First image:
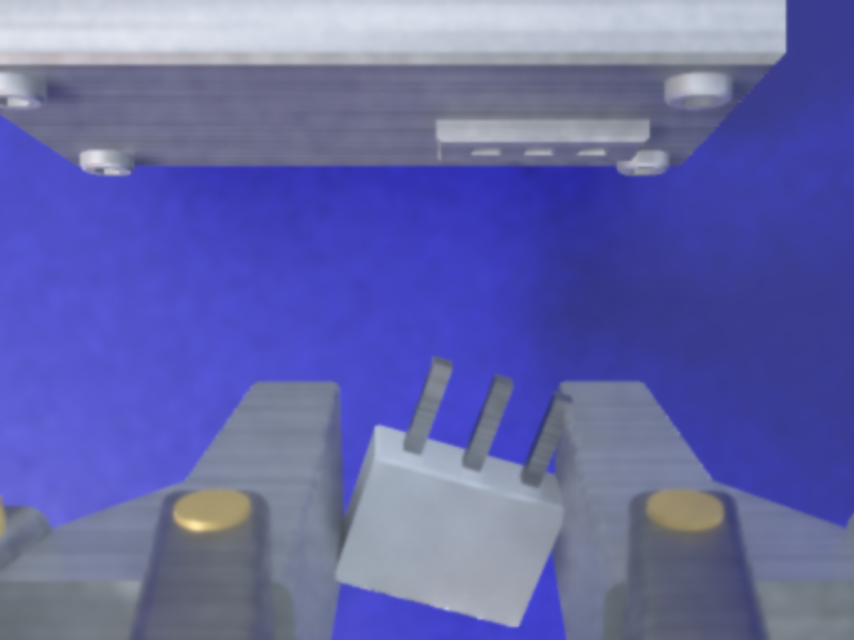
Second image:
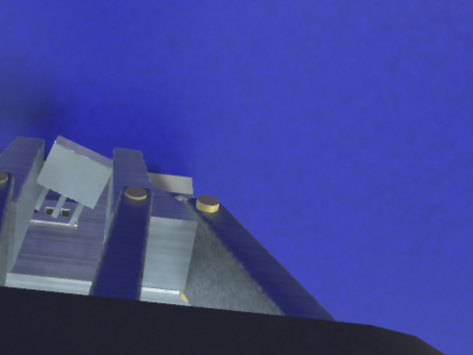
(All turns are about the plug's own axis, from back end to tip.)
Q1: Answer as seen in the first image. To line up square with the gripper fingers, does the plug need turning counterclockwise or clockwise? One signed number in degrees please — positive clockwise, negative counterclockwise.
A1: 2

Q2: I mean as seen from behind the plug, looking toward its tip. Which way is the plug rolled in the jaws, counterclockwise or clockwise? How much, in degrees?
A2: 2° clockwise

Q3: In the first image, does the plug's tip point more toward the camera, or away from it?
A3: Toward

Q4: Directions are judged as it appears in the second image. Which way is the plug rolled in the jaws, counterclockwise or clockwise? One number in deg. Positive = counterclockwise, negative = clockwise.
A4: -2
